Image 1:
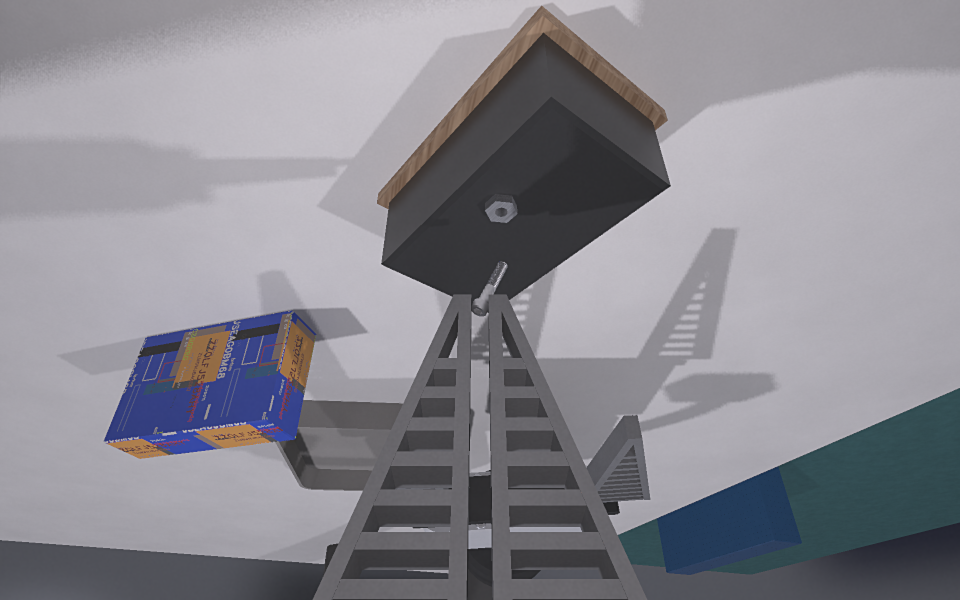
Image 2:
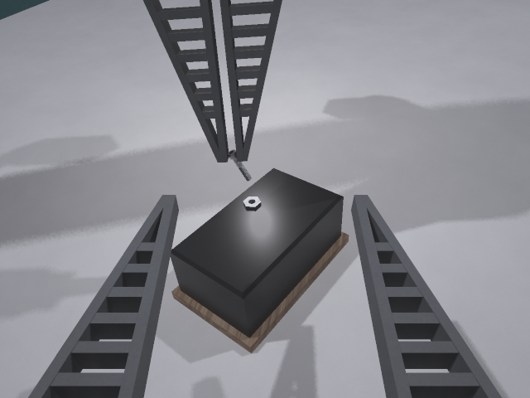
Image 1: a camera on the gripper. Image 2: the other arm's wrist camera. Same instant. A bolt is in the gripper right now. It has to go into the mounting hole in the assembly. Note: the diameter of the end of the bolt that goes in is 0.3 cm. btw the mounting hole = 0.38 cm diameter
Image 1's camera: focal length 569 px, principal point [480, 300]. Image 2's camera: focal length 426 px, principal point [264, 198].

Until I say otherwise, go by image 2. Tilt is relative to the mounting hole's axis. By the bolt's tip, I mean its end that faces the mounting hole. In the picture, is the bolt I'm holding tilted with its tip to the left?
No
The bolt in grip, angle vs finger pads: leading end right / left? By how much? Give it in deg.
23.5 degrees right
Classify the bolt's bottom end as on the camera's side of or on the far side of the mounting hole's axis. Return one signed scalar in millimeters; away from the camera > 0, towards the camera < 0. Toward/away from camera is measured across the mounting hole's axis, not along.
-3
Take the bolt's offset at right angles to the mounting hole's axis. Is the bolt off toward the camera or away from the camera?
toward the camera
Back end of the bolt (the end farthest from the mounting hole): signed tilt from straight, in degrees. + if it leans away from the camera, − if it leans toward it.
3.4°
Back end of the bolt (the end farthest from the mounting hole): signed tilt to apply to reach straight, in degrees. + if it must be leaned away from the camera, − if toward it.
-3.4°
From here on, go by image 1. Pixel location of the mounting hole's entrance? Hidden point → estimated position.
[501, 212]
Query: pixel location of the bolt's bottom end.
[503, 264]
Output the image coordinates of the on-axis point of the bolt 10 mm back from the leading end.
[489, 290]
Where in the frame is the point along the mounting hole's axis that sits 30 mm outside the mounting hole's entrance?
[503, 294]
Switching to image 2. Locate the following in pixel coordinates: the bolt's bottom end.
[249, 179]
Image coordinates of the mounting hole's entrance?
[251, 201]
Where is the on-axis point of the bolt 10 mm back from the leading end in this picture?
[239, 164]
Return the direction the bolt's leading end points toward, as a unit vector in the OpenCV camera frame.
[0.46, 0.70, 0.55]
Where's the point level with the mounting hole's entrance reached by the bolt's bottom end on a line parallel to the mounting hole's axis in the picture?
[252, 205]
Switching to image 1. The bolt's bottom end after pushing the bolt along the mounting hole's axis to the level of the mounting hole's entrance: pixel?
[501, 220]
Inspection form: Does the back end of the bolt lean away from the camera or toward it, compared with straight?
The back end leans 2.2° toward the camera.
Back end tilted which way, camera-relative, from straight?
Toward the camera.
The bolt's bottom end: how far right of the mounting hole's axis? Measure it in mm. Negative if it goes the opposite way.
0
